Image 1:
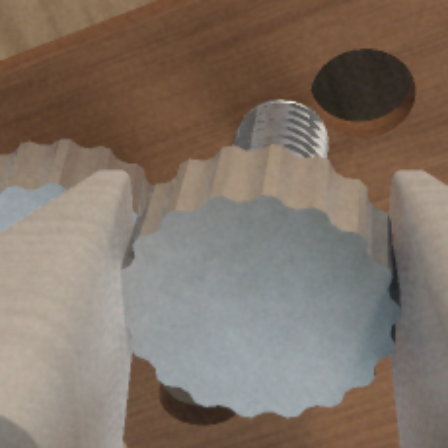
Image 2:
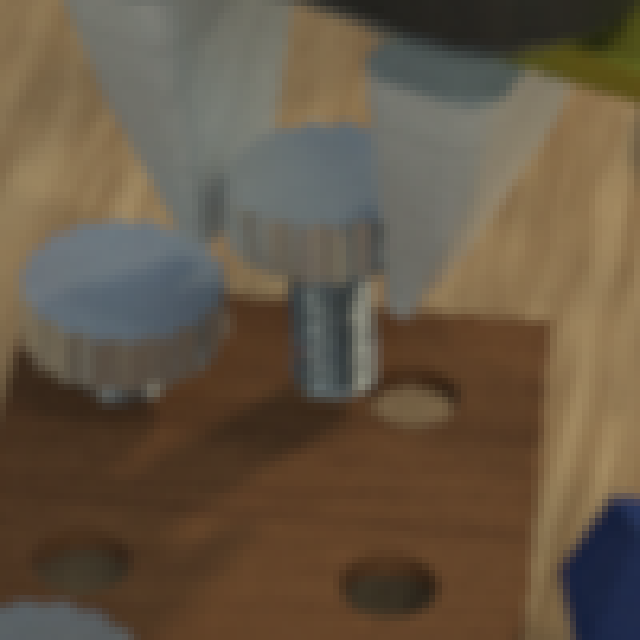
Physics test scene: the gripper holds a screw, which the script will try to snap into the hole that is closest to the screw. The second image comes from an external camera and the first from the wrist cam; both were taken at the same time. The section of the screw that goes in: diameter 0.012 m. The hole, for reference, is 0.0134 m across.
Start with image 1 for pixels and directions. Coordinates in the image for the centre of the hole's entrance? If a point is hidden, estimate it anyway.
(363, 94)
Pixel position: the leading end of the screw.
(283, 137)
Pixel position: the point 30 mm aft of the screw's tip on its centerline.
(260, 288)
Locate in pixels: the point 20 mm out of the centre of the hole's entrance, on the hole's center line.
(377, 189)
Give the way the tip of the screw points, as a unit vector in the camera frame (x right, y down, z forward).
[0.10, -0.47, 0.88]
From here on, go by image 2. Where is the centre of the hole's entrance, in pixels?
(412, 395)
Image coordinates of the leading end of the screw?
(333, 378)
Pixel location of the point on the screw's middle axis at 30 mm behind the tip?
(326, 197)
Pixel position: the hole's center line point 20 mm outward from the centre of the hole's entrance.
(419, 284)
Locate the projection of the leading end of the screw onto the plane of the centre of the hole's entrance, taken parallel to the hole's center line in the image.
(333, 391)
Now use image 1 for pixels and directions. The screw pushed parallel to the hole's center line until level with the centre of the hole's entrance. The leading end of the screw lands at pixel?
(282, 126)
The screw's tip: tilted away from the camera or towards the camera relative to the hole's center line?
away
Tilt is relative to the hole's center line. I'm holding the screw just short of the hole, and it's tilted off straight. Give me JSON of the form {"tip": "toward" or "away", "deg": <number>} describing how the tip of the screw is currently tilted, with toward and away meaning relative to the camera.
{"tip": "away", "deg": 3.0}
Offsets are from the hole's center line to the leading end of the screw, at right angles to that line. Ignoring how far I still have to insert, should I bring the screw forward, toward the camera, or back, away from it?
I should bring it forward.
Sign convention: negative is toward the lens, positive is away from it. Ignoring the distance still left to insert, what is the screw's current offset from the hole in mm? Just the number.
4
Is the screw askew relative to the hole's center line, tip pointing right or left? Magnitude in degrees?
right, 5.2 deg
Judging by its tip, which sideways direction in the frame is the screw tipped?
Right
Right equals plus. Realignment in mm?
11 mm
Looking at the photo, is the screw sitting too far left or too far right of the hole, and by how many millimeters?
Too far left, 11 mm
